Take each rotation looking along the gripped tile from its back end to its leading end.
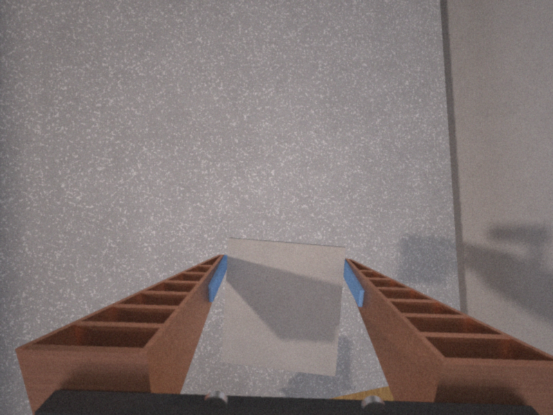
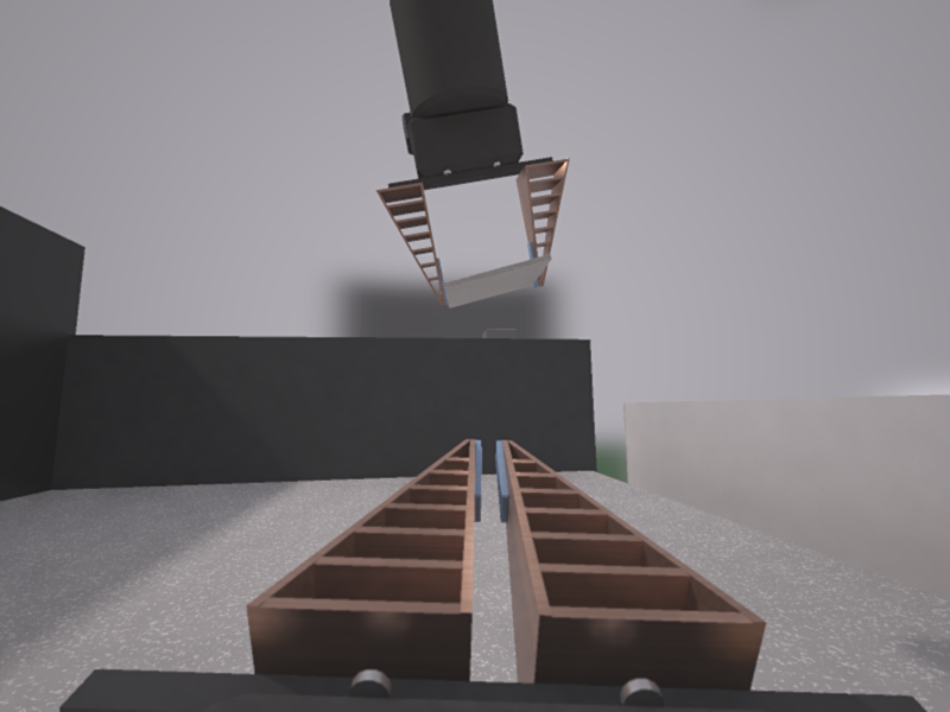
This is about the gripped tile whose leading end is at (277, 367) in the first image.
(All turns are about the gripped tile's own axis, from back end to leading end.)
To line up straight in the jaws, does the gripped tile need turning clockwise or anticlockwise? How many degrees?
Anticlockwise, 5°
